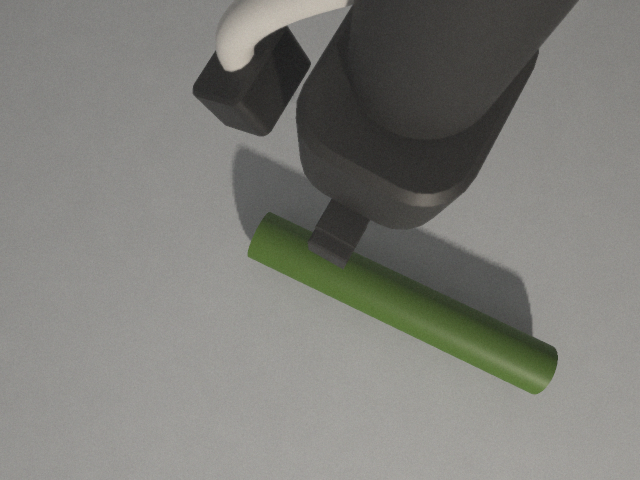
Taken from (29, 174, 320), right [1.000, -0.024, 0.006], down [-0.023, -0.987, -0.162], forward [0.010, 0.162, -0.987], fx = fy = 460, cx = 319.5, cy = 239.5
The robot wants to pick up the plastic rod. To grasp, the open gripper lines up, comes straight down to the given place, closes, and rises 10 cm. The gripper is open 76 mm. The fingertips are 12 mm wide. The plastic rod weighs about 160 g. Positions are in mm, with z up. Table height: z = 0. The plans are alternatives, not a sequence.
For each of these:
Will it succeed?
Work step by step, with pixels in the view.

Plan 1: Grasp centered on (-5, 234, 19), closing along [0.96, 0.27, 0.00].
Open fingertips: (208, 242) and (318, 210)
Their height above the table: 19 mm
Way in: clear.
The fingers overlap it by 14 mm from their tips.
They meet a corner or a slope.
That's too steep for friction to hold.
Answer: No

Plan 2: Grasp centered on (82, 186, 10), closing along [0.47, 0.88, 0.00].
Open fingertips: (370, 347) and (419, 245)
Their height above the table: 10 mm
Way in: clear.
The fingers overlap it by 23 mm from their tips.
Width at the pads: 33 mm
Once gripped, the pads press on it head-on.
Weight: about 160 g
Center of mass: (397, 300), 2 mm horizontally from the middle of where it's gripped
The pads can hold that.
Answer: Yes
